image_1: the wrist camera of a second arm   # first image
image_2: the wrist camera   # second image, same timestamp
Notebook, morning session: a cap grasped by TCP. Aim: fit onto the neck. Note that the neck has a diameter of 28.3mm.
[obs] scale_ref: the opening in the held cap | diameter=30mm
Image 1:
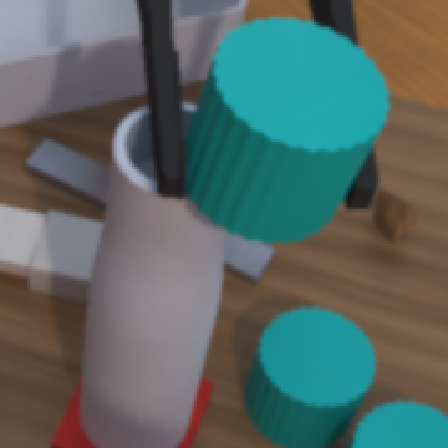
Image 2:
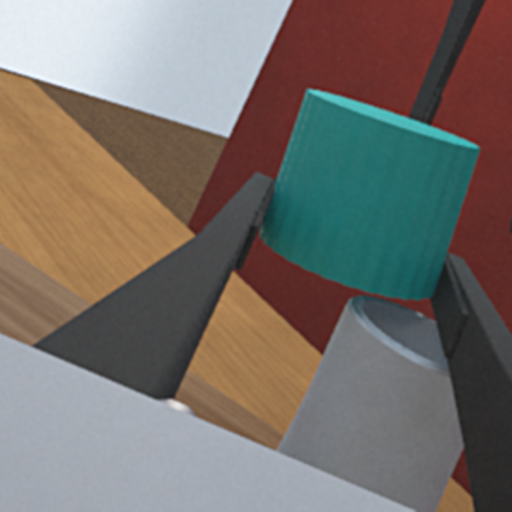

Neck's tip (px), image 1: [178, 146]
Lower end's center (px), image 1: [259, 177]
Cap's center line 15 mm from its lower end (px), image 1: [280, 129]
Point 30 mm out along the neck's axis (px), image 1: [195, 42]
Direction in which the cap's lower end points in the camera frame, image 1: [-0.17, 0.55, 0.82]
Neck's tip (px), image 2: [421, 335]
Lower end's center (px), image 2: [346, 261]
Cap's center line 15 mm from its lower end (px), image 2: [371, 185]
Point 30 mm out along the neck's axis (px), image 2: [491, 179]
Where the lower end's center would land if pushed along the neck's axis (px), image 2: [338, 278]
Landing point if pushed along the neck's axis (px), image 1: [256, 188]
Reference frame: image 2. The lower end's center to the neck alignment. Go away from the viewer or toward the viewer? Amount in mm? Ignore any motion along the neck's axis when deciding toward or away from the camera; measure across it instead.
Toward, 8.5 mm
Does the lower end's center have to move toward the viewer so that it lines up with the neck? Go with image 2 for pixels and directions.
Yes
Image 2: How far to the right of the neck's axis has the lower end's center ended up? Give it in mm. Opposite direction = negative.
-17.8
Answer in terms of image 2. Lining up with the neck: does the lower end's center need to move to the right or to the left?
Right
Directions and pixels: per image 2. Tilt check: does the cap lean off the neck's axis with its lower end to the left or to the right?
Right
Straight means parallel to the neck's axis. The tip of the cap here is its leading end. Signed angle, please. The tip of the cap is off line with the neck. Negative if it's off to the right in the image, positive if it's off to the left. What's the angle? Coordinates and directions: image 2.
-6°
